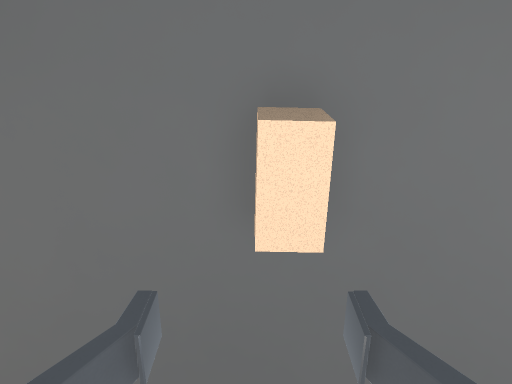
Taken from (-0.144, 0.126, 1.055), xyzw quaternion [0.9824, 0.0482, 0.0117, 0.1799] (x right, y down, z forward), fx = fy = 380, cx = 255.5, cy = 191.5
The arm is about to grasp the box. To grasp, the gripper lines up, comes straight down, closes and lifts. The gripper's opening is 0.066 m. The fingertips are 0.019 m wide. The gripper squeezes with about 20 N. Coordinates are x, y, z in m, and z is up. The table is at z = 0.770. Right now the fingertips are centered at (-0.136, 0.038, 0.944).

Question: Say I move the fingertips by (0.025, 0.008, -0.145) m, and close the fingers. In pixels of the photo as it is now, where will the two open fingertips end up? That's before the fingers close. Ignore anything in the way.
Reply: (242, 173) and (335, 173)

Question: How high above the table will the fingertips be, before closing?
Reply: 0.029 m

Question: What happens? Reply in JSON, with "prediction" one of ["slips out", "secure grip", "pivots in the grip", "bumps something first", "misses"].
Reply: {"prediction": "secure grip"}

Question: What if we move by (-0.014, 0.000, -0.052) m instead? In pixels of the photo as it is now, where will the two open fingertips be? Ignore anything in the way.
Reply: (156, 240) and (293, 241)

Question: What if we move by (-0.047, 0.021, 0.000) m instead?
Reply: (17, 250) and (216, 250)

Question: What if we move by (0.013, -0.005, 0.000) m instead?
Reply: (197, 327) and (378, 328)

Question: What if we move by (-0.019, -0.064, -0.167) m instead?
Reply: (183, 242) and (263, 242)
